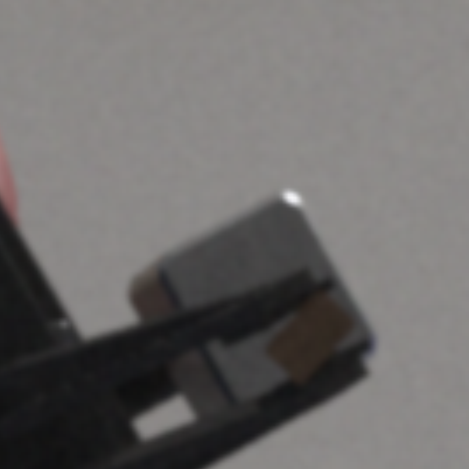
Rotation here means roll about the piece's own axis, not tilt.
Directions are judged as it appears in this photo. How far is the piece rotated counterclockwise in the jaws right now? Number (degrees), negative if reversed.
17
